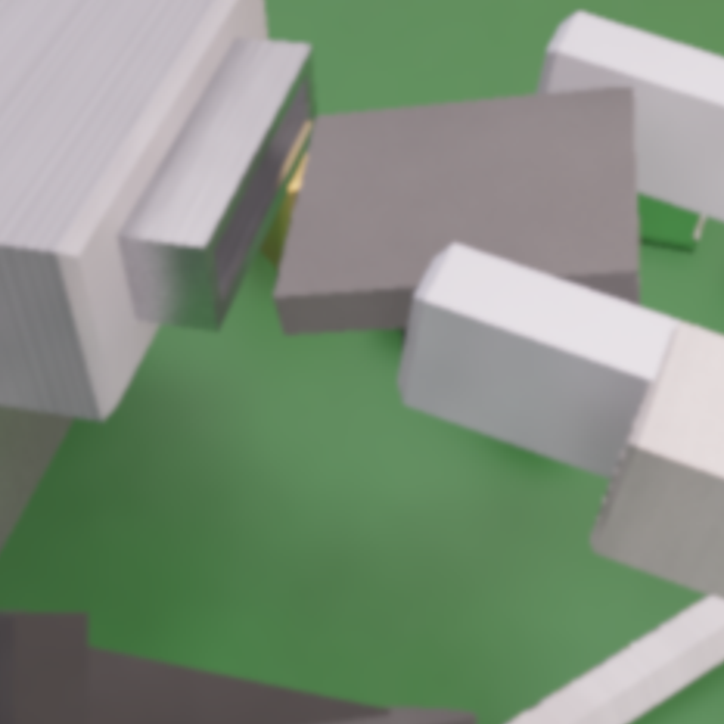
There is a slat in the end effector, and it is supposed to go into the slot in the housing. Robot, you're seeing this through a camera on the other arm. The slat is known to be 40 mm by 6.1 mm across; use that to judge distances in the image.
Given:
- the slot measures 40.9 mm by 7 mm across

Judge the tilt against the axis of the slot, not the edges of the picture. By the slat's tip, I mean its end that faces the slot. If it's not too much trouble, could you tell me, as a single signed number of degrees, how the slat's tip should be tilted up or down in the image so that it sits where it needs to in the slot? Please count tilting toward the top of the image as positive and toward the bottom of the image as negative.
+11.1°
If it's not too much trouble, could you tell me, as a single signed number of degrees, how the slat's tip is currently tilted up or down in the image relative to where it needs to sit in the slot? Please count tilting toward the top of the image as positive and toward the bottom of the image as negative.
-11.1°
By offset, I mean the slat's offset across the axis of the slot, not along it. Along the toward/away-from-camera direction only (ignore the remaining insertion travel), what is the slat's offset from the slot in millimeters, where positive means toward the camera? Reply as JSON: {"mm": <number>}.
{"mm": 5}
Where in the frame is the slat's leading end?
(300, 219)
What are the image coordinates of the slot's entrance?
(267, 181)
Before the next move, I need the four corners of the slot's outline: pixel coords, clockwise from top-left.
(307, 78), (310, 121), (223, 296), (215, 252)
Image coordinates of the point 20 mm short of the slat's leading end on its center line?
(448, 207)
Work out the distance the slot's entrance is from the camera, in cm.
19.8 cm
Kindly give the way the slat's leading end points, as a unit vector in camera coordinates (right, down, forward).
[-0.98, 0.03, 0.20]
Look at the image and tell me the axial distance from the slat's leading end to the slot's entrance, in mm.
7
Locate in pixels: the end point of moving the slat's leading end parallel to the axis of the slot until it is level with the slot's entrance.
(252, 213)
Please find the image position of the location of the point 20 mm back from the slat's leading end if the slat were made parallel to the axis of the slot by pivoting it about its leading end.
(446, 238)
